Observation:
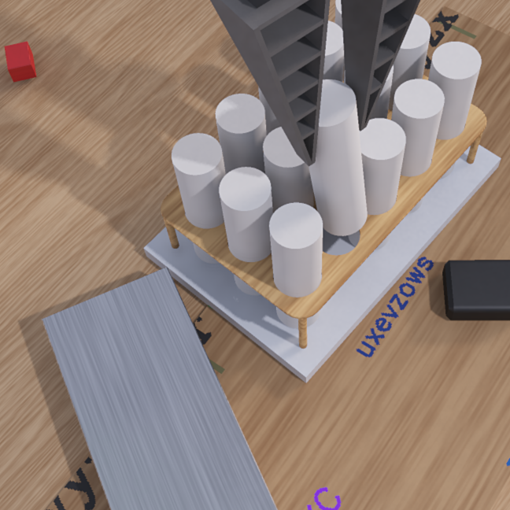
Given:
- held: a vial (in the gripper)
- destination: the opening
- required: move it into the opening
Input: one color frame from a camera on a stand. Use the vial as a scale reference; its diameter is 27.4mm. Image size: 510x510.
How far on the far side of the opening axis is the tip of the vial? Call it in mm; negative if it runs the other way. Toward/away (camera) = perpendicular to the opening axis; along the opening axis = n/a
+3.4

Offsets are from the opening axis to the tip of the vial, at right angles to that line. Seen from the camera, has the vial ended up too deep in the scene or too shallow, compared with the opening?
Too deep

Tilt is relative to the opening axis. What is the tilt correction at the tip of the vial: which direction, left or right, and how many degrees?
Left, 6°

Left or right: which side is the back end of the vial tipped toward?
Left
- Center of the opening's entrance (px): [336, 234]
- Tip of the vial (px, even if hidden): [343, 215]
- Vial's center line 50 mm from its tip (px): [335, 166]
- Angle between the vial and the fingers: 5°
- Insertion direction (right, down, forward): [0.05, 0.46, 0.89]
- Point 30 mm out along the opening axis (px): [337, 207]
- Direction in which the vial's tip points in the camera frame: [0.15, 0.45, 0.88]
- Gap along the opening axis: 15.5 mm
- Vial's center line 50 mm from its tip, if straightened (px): [346, 165]
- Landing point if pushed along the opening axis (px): [342, 229]
